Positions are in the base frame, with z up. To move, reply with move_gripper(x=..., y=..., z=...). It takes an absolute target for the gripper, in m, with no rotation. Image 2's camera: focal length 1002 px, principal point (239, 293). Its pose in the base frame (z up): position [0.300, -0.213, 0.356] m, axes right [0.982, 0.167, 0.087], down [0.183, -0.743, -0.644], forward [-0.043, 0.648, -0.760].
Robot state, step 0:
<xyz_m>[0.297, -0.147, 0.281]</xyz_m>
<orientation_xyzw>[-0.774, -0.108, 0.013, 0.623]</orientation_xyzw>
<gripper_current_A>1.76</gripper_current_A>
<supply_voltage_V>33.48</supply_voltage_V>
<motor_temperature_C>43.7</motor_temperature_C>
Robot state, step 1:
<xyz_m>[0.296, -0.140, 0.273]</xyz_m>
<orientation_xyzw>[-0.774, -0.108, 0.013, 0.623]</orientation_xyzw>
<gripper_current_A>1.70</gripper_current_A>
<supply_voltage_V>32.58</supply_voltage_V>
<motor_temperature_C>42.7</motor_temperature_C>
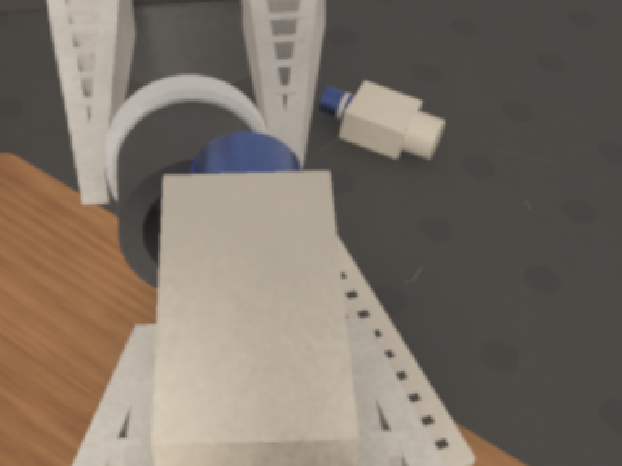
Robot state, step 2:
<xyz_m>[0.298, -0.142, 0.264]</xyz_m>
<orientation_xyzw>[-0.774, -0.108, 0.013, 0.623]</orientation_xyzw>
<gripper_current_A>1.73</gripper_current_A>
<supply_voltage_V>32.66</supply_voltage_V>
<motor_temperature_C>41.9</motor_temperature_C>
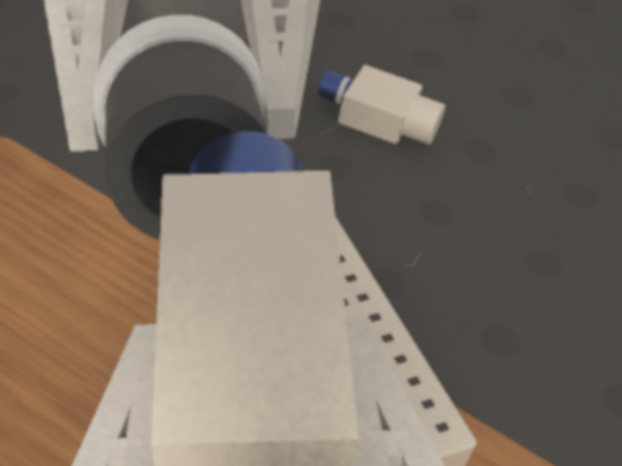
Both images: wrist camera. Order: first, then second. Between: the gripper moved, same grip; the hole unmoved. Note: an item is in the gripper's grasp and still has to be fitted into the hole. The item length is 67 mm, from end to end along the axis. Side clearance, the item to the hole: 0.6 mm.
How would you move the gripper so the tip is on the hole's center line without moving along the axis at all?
move_gripper(x=0.291, y=-0.144, z=0.263)

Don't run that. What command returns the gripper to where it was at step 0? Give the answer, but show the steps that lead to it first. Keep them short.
Now at [0.298, -0.142, 0.264]
Move by [-0.001, -0.005, 0.017]
x: 0.298 - 0.001 = 0.297
y: -0.142 - 0.005 = -0.147
z: 0.264 + 0.017 = 0.281
Answer: move_gripper(x=0.297, y=-0.147, z=0.281)
